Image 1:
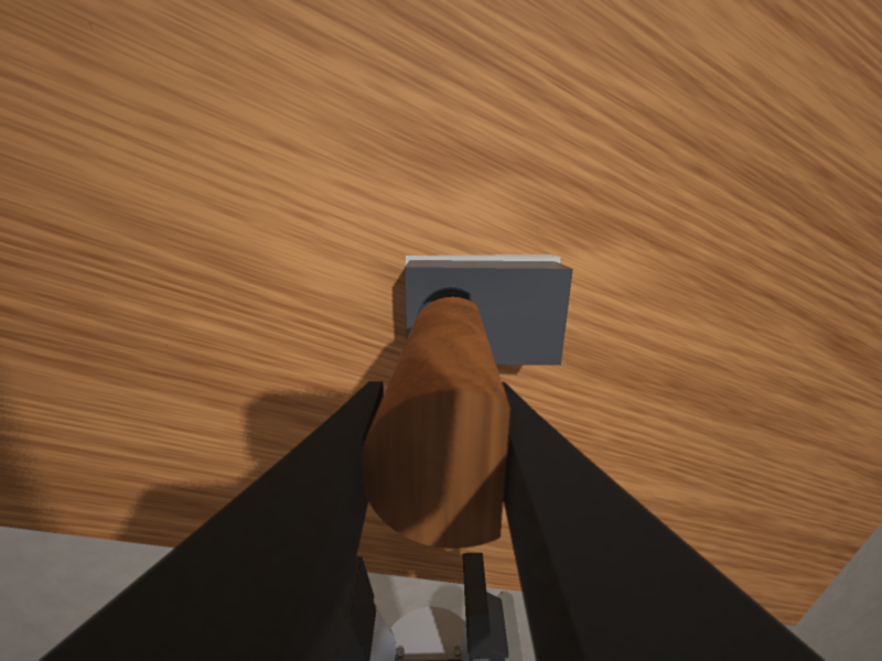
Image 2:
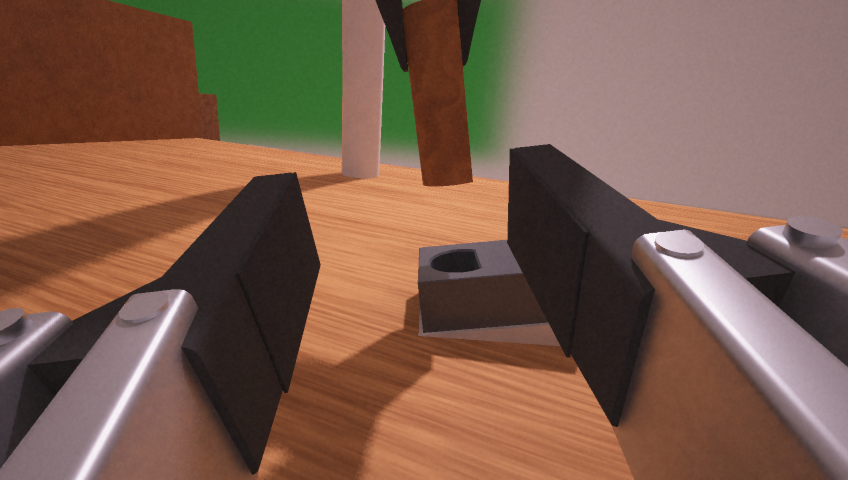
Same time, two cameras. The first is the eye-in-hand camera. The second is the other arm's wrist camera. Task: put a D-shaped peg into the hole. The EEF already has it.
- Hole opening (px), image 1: (450,320)
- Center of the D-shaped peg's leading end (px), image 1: (452,337)
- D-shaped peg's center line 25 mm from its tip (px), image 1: (452,361)
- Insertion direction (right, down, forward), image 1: [0.01, -0.31, 0.95]
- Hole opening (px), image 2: (459,259)
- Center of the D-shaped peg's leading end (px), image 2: (452,180)
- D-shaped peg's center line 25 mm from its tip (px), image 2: (447,128)
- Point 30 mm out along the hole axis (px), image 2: (455,202)
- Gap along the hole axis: 39.7 mm
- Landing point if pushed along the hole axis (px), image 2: (458,256)
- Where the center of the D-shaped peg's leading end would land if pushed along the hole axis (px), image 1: (450,309)
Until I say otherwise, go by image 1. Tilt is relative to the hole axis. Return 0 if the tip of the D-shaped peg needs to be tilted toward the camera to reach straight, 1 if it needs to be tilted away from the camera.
0
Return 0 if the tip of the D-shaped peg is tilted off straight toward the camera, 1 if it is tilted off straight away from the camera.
1
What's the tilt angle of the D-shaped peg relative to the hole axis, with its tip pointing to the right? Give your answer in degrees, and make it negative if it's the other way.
+1
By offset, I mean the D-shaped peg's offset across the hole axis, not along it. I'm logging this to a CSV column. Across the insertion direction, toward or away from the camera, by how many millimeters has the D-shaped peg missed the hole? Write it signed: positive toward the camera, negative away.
5.4
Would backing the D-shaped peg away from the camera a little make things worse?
No
